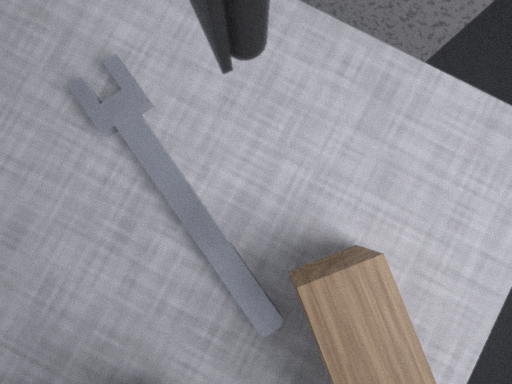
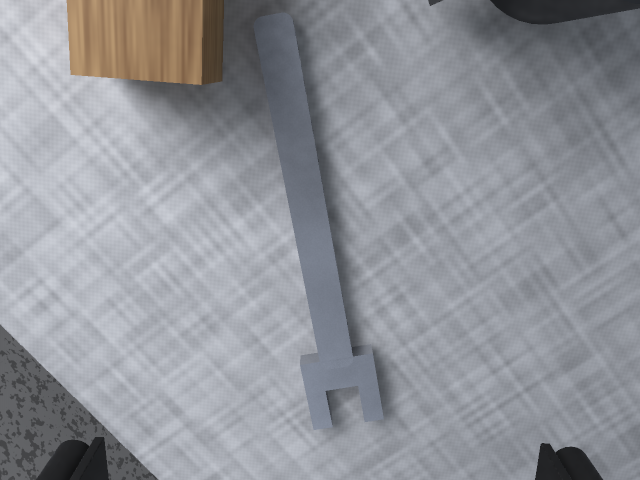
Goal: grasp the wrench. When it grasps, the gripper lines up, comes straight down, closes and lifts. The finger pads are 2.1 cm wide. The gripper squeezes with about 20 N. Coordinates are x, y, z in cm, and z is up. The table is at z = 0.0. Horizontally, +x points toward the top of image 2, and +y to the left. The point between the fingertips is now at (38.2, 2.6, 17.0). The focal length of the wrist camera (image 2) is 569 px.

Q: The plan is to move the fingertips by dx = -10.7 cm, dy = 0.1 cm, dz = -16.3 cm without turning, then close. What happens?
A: It swings in the fingers, since they grip too far from its center of mass.
